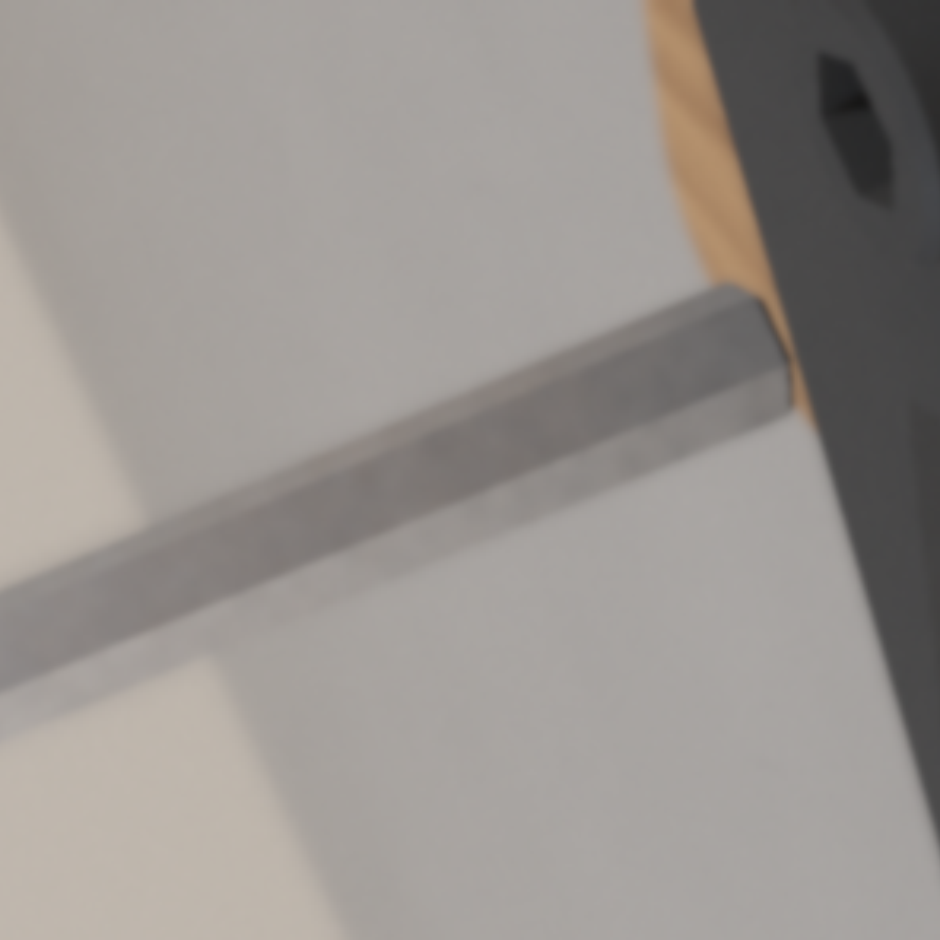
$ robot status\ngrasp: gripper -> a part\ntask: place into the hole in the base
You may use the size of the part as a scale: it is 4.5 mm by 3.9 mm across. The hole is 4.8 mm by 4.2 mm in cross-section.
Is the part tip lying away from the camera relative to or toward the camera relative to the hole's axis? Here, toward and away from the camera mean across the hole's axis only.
away

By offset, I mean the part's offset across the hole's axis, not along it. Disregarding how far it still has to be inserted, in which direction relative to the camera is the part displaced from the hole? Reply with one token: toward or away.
away

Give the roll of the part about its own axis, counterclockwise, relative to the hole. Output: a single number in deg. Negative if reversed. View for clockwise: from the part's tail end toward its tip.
0
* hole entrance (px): [855, 131]
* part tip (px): [767, 344]
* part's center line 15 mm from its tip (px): [283, 546]
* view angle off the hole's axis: 73 degrees
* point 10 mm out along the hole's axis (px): [491, 286]
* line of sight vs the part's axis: 75 degrees
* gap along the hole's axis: 1.4 mm
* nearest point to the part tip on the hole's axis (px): [802, 153]
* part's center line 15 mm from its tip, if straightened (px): [283, 546]
